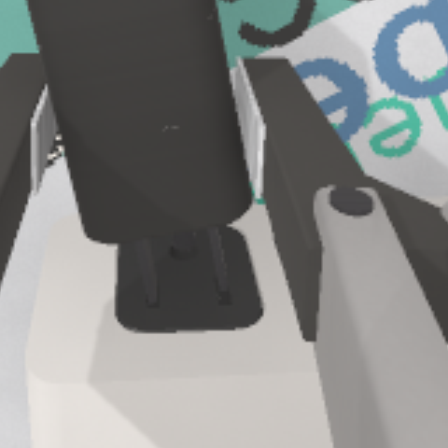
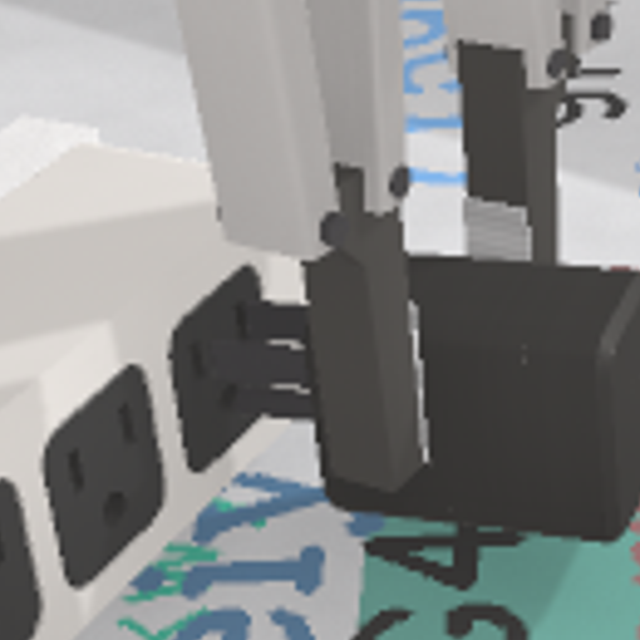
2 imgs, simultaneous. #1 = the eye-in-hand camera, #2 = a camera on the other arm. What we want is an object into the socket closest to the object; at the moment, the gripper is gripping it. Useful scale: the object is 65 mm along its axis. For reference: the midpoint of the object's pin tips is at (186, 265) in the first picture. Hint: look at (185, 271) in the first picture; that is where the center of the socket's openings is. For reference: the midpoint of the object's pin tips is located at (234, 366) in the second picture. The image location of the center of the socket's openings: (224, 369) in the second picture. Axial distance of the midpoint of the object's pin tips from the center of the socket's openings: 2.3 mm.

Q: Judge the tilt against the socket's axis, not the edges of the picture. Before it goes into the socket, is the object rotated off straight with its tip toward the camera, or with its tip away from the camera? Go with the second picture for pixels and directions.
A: It's rotated with its tip toward the camera.

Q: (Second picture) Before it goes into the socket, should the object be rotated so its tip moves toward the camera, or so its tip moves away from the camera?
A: It should be rotated so its tip moves away from the camera.

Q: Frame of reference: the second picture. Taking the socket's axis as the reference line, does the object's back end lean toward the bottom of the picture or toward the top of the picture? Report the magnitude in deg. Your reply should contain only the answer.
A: 6° up

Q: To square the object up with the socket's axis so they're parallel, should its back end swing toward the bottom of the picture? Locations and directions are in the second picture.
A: yes

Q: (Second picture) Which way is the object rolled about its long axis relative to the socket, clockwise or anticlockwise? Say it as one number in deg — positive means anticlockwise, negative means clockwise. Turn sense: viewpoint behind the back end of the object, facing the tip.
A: -2
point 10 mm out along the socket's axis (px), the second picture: (277, 381)
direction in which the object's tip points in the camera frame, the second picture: [-0.93, -0.08, 0.36]
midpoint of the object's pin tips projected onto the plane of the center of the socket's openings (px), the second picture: (222, 364)
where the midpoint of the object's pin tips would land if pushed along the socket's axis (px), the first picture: (186, 275)

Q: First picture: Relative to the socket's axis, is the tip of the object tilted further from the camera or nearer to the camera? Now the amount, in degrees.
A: 1° further

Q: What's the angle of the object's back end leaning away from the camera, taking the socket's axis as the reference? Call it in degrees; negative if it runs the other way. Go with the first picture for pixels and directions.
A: -1

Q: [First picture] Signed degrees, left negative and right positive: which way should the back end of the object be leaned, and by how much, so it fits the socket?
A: +9°

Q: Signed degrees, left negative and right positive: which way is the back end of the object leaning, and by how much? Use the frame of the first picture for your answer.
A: -9°
